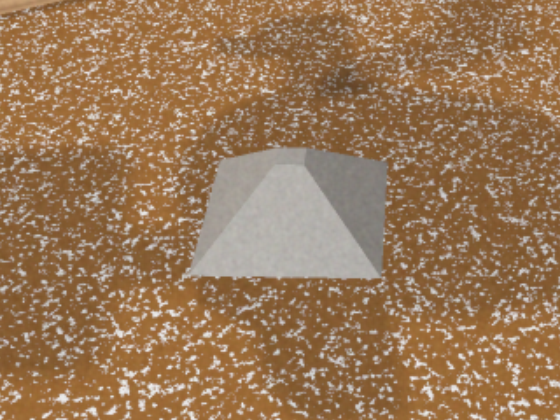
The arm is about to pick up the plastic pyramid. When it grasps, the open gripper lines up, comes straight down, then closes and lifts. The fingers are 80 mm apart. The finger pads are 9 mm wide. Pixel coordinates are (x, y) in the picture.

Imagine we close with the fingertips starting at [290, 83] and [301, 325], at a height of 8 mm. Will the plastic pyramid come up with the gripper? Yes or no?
No
